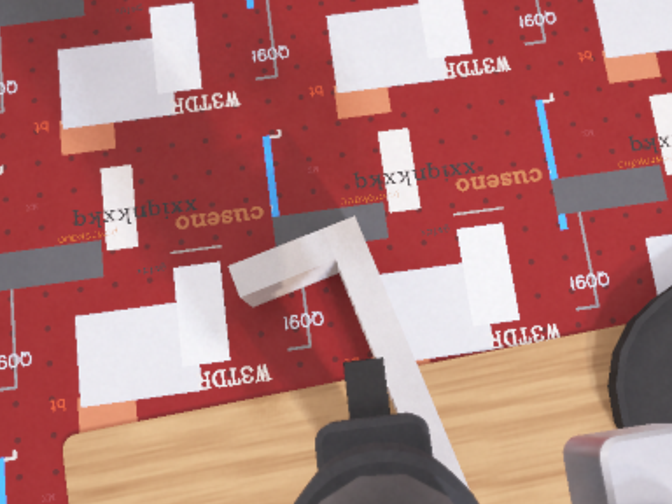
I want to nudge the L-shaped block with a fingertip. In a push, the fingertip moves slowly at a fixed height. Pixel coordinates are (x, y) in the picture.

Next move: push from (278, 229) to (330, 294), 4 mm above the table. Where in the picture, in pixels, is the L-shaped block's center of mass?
(364, 334)

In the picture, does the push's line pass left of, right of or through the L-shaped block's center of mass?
Through it

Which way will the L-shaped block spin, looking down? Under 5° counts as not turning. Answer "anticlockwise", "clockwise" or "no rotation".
no rotation
